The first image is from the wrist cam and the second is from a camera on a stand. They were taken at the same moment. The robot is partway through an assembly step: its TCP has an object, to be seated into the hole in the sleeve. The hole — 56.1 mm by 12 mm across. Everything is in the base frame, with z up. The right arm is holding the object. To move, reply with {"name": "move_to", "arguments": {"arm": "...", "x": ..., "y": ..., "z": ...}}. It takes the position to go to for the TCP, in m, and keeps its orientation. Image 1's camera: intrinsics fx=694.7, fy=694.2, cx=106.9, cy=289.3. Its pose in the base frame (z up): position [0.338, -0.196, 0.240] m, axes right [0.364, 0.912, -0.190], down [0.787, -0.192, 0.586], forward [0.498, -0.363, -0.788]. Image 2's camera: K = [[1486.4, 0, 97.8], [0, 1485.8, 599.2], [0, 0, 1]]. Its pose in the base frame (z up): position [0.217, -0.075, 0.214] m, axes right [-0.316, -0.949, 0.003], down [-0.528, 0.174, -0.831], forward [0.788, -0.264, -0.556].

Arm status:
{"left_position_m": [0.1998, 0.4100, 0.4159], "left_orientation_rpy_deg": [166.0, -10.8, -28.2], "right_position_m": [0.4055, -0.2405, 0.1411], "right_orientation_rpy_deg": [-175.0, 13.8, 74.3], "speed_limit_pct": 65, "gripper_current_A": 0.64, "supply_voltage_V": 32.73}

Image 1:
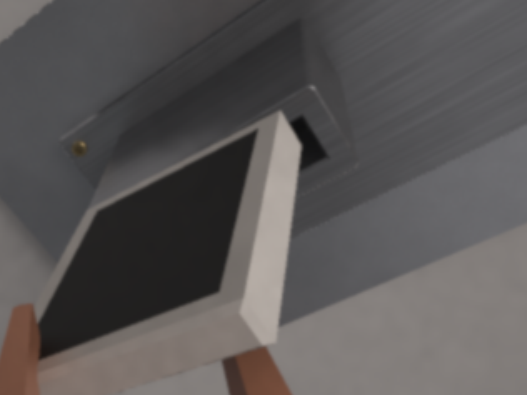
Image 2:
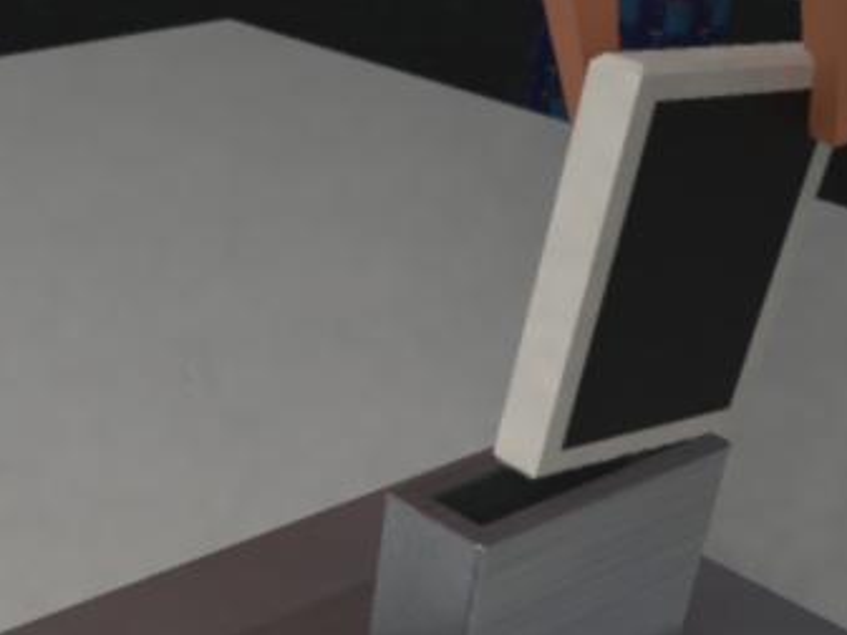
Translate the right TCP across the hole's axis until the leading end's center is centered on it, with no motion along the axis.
{"name": "move_to", "arguments": {"arm": "right", "x": 0.4162, "y": -0.2385, "z": 0.1411}}
